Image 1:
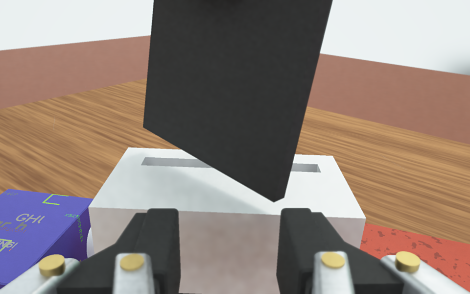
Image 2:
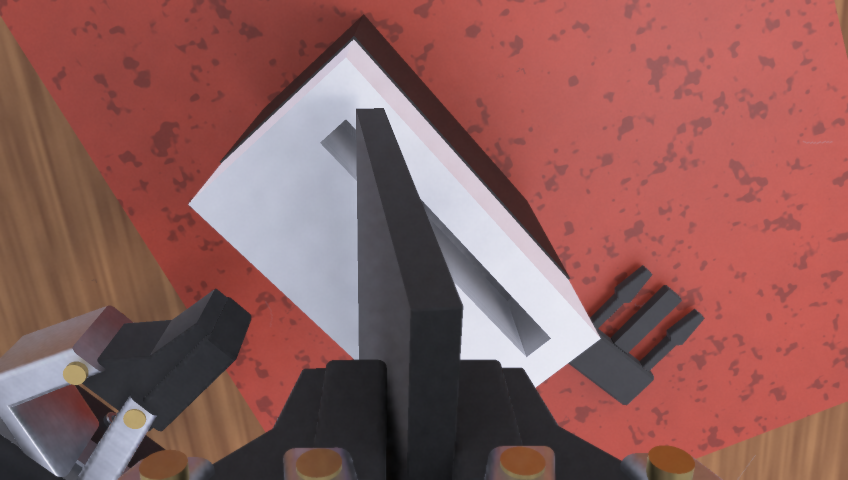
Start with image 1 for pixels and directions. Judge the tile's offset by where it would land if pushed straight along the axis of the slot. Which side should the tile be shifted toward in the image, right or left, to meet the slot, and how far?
Right, 9.7 mm
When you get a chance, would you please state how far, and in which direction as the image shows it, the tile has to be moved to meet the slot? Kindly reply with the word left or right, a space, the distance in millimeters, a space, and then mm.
right 9.7 mm
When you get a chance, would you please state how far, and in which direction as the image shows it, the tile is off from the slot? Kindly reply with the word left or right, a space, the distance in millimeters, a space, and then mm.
left 9.7 mm
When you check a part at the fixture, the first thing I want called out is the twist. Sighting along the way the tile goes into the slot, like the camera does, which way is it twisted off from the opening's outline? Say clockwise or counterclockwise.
clockwise
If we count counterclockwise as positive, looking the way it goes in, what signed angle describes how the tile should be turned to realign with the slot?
43°
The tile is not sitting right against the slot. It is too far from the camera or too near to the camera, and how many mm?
Too near to the camera, by 11.3 mm.
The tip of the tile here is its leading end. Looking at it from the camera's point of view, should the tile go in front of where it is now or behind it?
behind
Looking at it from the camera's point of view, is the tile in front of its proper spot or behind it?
front
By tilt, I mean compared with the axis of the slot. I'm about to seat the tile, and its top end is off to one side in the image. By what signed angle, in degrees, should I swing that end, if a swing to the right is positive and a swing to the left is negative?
-7°
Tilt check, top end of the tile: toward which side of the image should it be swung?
Left
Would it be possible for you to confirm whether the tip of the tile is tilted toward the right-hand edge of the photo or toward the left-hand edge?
It is tilted toward the left-hand edge.
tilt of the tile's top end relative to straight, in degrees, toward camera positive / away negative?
-2°
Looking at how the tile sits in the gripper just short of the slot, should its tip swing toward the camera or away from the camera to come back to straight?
Its tip should swing 2° away from the camera.
